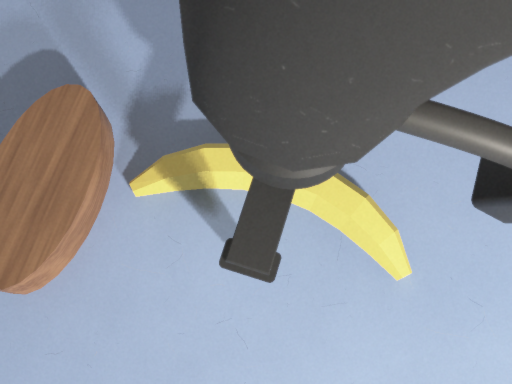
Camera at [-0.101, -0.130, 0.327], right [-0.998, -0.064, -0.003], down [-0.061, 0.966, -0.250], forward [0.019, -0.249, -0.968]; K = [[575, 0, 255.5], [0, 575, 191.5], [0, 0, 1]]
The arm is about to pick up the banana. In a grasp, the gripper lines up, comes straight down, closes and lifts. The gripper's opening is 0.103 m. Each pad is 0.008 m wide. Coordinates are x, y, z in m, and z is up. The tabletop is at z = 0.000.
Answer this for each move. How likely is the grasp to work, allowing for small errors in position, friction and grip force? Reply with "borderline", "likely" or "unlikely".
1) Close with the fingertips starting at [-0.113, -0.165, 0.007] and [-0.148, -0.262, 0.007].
likely
